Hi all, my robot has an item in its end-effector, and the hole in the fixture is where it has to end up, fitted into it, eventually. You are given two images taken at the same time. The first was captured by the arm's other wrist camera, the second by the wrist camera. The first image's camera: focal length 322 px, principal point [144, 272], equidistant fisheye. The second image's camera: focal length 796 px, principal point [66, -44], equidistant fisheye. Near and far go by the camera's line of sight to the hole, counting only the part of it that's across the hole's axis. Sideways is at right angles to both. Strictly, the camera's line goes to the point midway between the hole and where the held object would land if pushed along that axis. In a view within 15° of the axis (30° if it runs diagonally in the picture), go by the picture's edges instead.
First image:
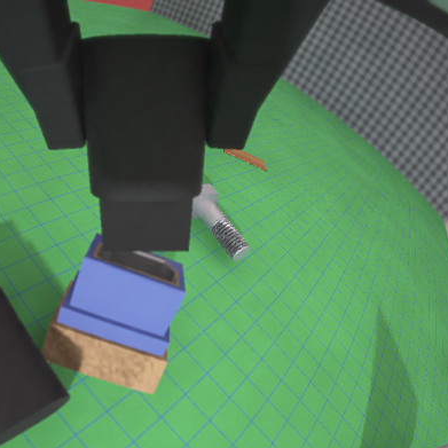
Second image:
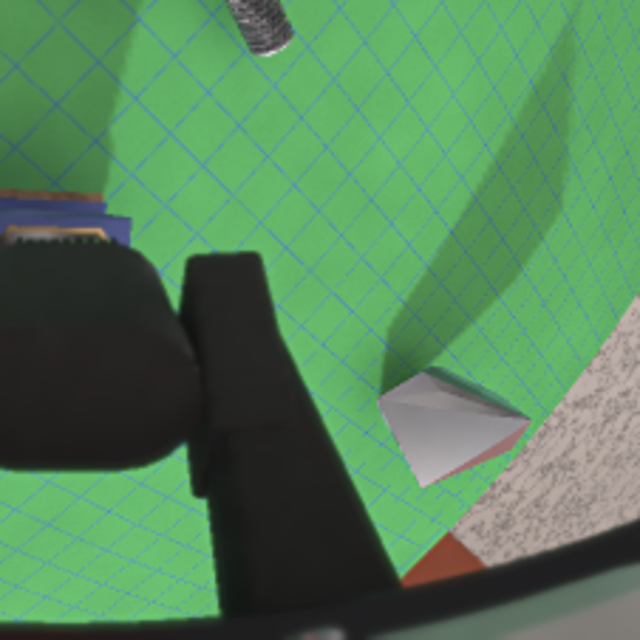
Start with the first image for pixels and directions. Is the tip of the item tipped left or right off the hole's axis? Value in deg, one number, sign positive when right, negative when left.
19
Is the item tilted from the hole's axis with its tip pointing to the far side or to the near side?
far side
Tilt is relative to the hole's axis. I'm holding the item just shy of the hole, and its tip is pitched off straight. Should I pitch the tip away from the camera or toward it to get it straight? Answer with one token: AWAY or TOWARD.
TOWARD
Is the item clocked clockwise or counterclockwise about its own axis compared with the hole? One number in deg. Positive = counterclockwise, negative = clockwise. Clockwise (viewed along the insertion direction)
5
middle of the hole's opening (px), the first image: [138, 260]
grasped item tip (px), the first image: [146, 240]
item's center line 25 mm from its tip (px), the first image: [146, 149]
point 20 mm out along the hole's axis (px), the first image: [165, 194]
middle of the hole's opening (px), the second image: [54, 265]
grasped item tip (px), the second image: [66, 269]
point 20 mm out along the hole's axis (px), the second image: [101, 281]
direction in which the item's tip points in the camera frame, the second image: [0.00, 0.12, 0.99]
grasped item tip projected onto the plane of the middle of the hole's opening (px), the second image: [53, 264]
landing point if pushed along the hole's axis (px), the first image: [138, 260]
